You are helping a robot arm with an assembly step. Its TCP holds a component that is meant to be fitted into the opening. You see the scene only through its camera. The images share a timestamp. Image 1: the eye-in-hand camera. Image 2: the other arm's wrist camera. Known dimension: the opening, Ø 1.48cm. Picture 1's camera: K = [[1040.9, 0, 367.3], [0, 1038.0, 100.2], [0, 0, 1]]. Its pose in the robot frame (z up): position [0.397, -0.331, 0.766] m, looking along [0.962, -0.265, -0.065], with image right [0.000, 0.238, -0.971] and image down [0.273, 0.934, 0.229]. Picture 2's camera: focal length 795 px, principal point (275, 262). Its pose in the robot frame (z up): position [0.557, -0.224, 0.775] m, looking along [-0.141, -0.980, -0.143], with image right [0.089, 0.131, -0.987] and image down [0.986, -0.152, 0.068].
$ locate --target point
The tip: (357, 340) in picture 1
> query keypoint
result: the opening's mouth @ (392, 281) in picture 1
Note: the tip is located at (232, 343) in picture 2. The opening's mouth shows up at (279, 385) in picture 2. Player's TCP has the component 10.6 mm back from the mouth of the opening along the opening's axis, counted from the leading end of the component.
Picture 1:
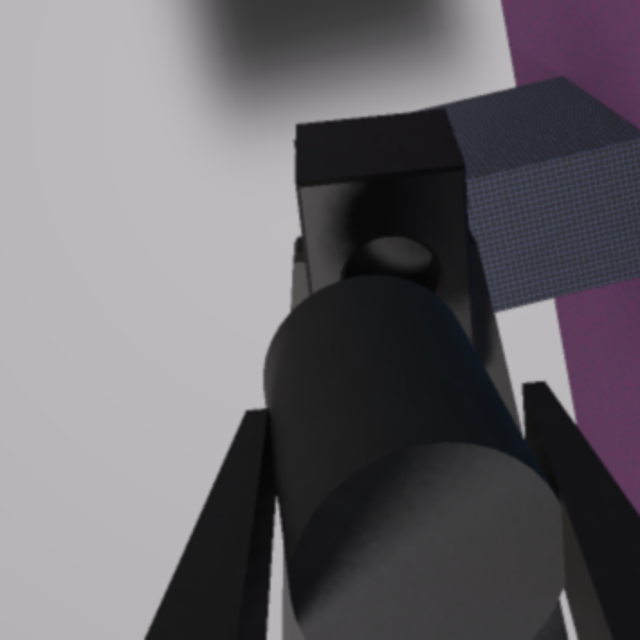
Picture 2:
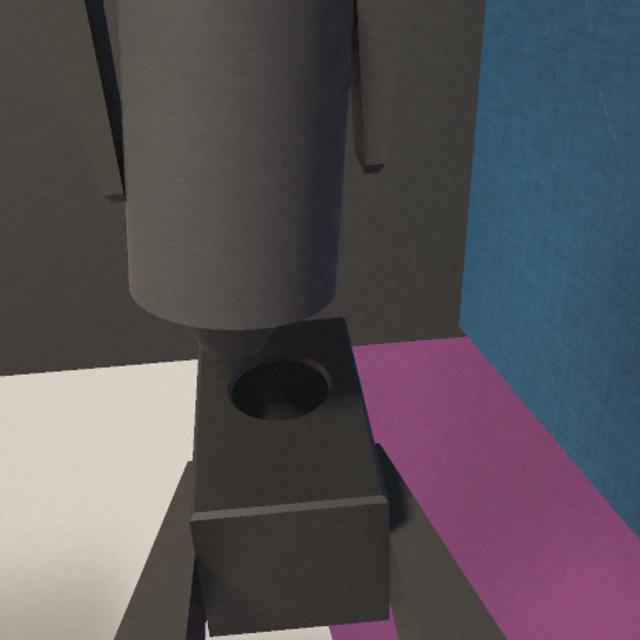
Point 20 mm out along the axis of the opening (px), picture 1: (404, 357)
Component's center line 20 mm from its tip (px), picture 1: (381, 413)
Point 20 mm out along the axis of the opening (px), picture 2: (269, 273)
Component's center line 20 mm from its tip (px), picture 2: (234, 211)
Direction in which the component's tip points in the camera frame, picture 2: [-0.03, 0.92, 0.38]
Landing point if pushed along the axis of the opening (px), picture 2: (239, 401)
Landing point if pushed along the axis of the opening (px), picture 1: (353, 301)
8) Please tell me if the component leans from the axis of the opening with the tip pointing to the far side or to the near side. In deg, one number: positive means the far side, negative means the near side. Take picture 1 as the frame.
6
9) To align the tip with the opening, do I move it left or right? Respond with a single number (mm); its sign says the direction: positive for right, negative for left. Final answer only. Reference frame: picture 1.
6.2
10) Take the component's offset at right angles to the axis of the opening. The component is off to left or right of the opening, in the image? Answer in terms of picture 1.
Left
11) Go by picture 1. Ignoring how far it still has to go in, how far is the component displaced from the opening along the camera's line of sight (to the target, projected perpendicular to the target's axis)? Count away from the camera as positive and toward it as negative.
+2.7 mm
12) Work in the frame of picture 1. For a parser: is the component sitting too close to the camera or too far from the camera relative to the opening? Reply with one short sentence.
It is too far from the camera.
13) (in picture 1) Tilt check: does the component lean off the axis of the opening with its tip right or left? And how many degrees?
6° left
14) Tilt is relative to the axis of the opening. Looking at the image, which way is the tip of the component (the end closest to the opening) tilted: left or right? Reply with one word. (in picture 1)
left
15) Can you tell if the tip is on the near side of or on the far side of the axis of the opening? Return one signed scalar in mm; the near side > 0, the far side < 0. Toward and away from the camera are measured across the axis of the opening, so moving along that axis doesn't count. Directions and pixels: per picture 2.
2.6
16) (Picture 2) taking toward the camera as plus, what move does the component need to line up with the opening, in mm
-2.6 mm
